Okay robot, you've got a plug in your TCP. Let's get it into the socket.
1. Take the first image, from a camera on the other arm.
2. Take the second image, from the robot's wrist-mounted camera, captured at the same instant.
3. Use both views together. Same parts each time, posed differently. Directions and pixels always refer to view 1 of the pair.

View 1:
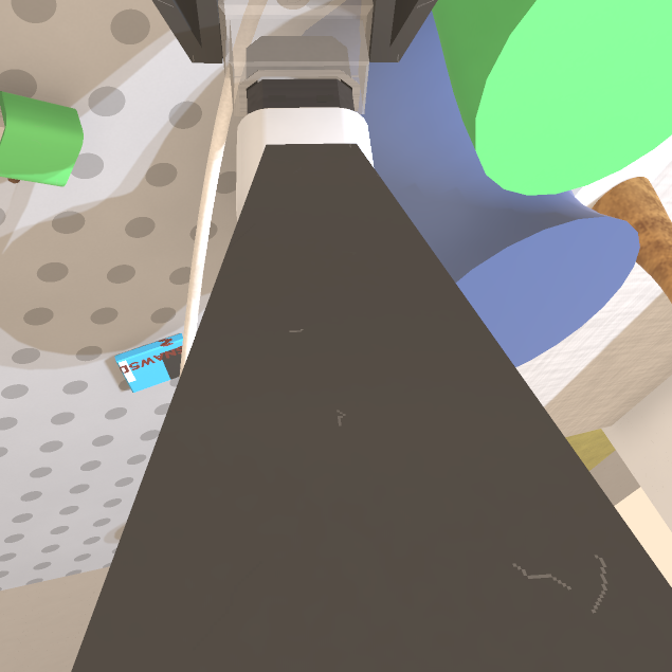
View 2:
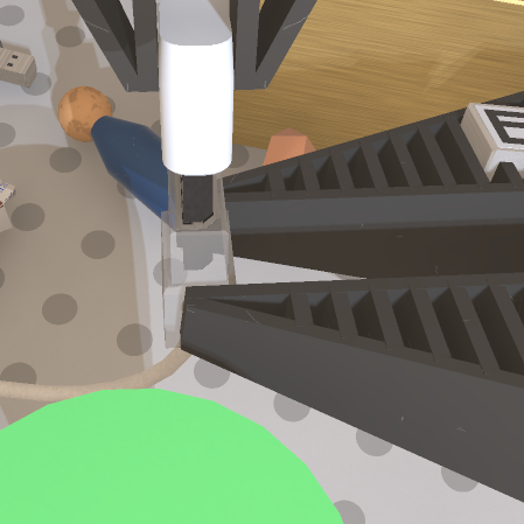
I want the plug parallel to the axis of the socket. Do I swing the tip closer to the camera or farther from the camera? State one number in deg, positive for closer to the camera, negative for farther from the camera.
0

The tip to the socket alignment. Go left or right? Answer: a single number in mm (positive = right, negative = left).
0

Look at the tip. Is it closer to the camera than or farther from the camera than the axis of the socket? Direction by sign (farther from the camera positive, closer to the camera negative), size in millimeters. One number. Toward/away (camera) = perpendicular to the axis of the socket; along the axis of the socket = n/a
0

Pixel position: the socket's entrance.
(299, 91)

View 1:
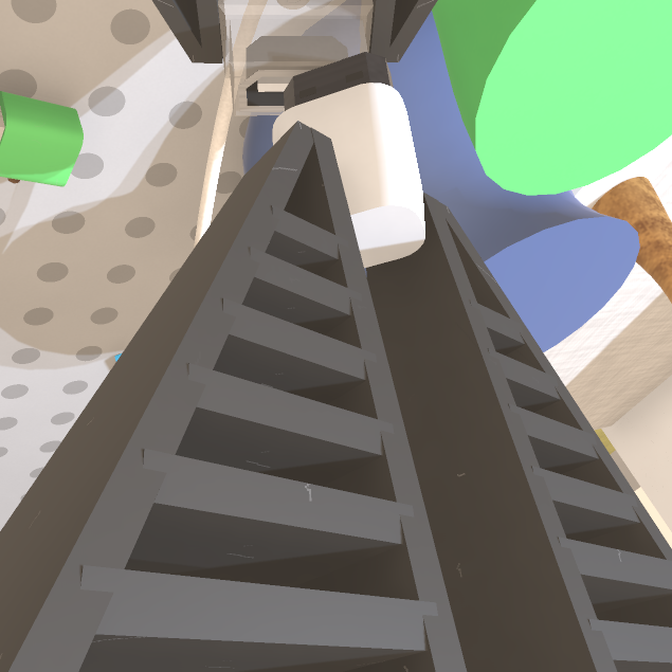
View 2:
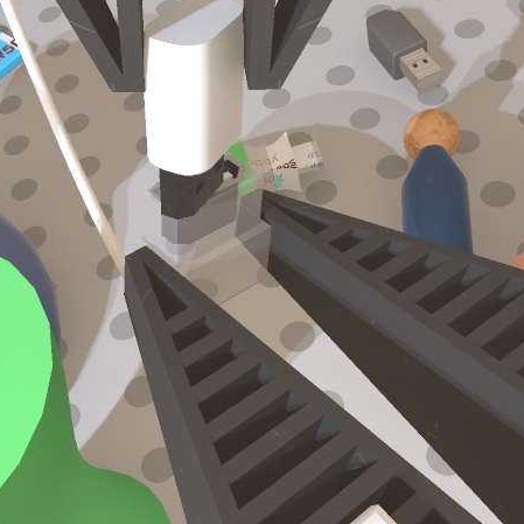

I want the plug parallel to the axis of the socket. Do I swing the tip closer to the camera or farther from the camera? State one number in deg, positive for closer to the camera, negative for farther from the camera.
-1

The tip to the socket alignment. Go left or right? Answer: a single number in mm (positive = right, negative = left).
-5

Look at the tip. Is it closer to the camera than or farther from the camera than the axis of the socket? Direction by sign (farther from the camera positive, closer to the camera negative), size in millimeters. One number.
-3

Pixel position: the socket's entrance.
(299, 91)

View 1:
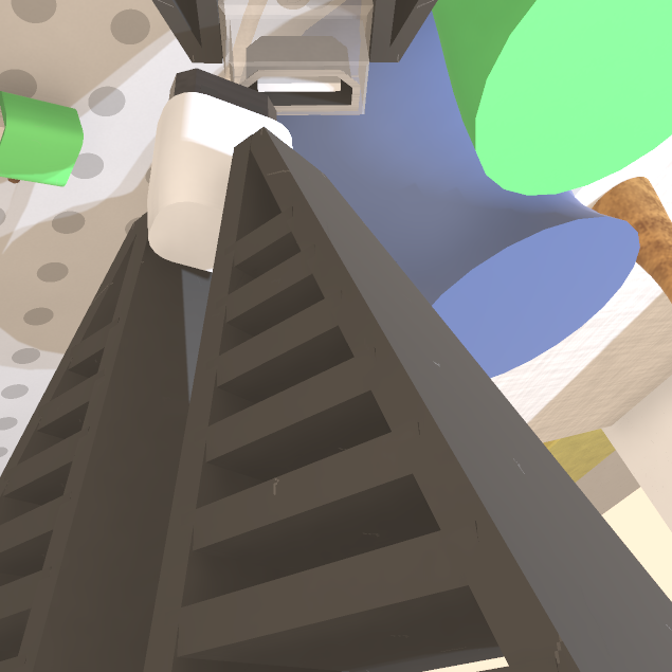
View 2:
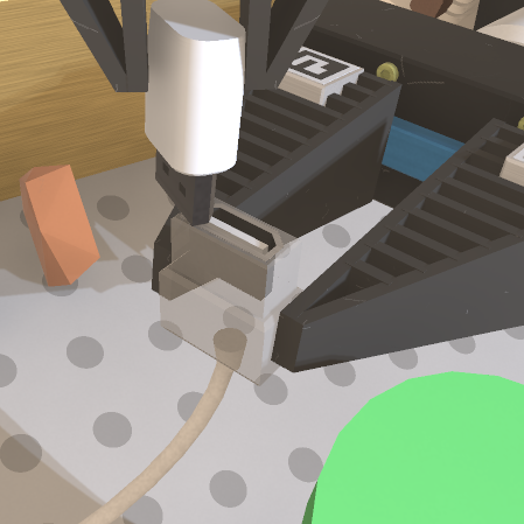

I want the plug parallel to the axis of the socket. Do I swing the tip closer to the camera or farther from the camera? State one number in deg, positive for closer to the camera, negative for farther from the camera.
4

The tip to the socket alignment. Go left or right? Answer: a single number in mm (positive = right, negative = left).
10

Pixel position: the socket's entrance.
(299, 91)

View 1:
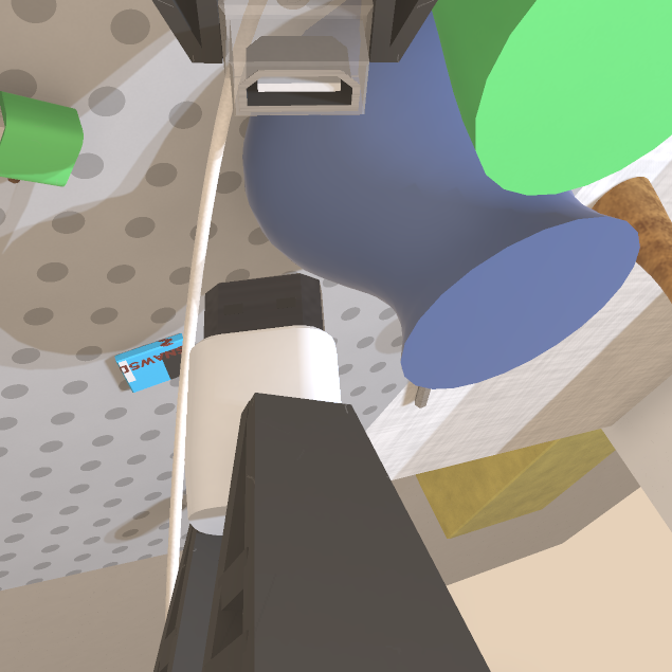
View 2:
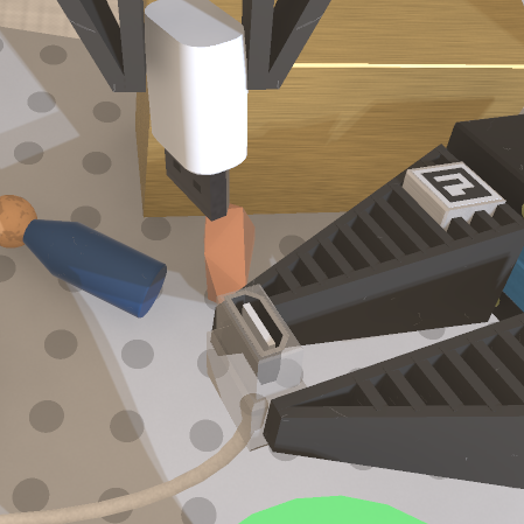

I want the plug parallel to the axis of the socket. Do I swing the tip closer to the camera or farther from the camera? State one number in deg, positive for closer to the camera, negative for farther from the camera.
-1

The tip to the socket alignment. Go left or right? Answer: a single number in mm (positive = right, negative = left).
6

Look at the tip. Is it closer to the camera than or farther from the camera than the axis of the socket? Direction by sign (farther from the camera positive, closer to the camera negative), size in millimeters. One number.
9

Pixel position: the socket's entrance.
(299, 91)

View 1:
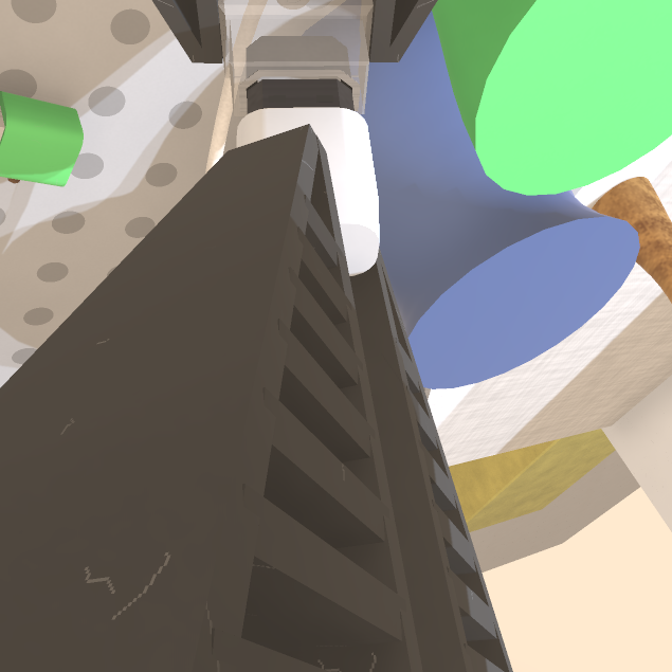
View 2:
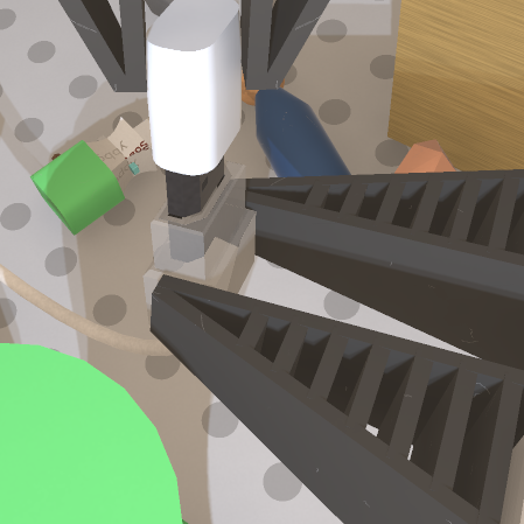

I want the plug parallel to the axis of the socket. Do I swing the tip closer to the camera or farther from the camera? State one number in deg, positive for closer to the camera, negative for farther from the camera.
0

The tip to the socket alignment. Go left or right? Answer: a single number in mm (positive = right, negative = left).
0

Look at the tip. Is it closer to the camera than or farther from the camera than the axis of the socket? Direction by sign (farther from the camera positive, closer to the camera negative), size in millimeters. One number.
0

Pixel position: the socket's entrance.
(299, 91)
